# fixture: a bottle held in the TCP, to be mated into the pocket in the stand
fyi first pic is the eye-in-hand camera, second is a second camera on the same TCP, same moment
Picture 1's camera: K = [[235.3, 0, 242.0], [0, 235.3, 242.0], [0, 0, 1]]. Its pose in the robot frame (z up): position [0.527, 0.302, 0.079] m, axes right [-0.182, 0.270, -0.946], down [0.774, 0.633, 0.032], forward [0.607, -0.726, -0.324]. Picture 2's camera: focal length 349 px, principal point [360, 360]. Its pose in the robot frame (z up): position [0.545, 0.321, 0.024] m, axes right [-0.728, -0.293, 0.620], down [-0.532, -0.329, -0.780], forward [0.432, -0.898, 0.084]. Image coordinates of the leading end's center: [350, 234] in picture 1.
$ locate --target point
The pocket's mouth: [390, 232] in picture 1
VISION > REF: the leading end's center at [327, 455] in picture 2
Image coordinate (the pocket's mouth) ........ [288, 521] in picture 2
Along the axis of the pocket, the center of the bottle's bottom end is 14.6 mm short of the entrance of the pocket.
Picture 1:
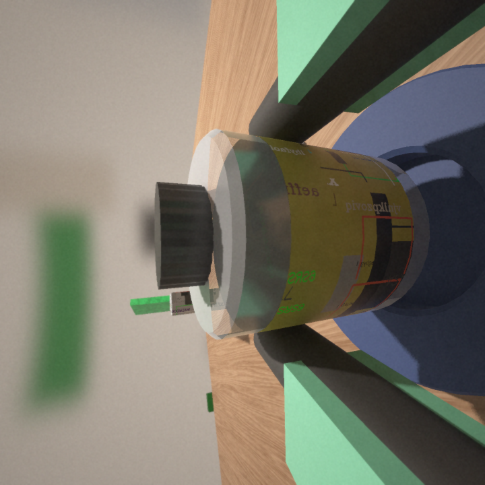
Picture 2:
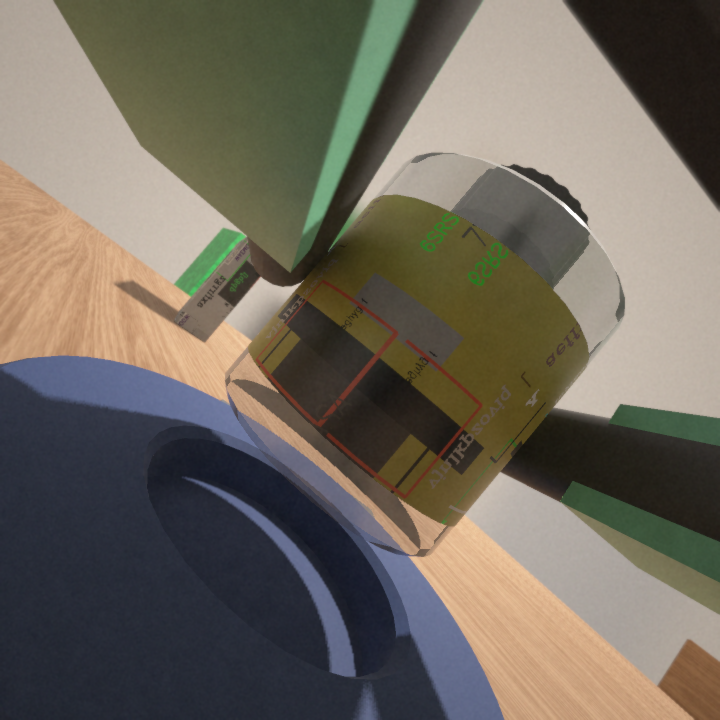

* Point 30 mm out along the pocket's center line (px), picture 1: [327, 234]
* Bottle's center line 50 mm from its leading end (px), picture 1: [231, 235]
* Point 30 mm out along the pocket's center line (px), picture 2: [376, 408]
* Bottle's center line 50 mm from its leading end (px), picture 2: [466, 290]
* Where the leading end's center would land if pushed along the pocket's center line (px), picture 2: [286, 507]
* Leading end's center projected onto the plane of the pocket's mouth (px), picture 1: [377, 233]
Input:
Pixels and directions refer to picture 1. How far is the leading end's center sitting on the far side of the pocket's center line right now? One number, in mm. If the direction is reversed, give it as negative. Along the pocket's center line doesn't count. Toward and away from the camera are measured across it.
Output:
5.6
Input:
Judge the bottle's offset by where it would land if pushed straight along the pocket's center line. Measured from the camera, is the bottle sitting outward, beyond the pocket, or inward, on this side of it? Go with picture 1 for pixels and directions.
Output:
Outward
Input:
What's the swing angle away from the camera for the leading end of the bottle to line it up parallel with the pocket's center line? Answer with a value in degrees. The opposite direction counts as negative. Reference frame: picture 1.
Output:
-4
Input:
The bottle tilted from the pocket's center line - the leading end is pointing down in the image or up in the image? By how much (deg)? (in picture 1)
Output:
Down, 1°
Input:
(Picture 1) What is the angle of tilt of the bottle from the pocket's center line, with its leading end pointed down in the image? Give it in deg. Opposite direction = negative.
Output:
1
